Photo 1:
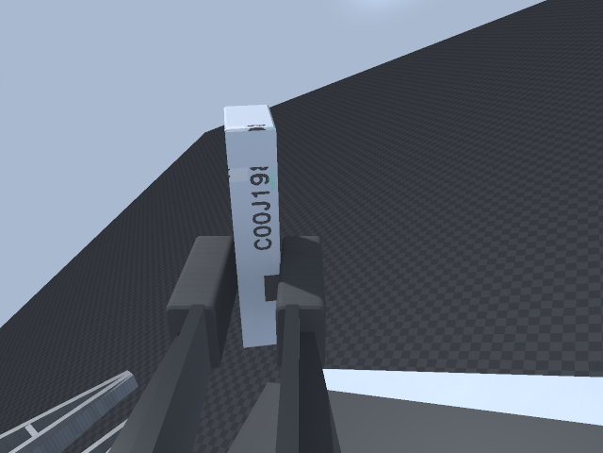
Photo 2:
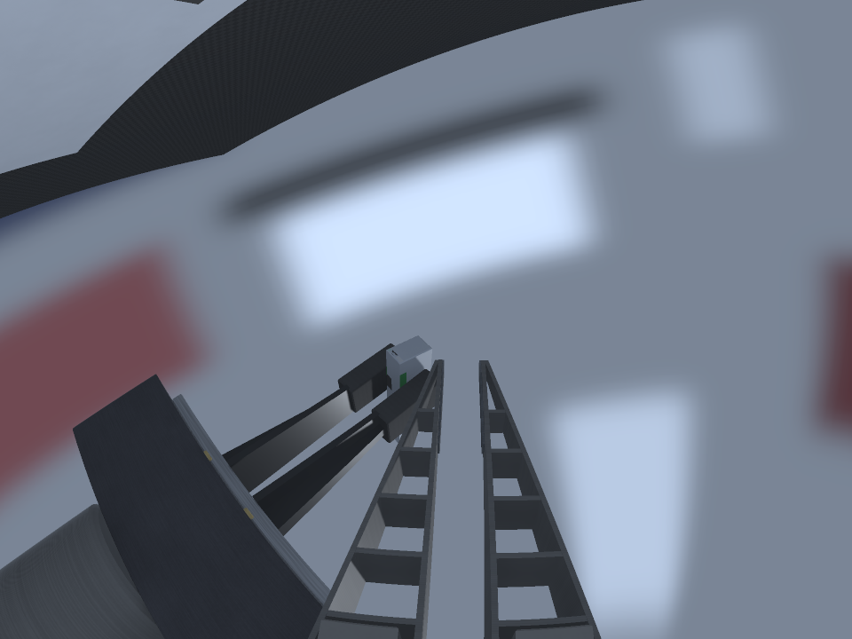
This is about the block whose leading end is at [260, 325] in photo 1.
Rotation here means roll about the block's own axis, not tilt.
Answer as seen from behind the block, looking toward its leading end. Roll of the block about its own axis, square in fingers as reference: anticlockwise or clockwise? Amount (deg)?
9 degrees anticlockwise
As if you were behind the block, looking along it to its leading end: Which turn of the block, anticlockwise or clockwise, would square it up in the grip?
Clockwise
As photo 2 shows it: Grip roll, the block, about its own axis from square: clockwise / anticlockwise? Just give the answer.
Clockwise
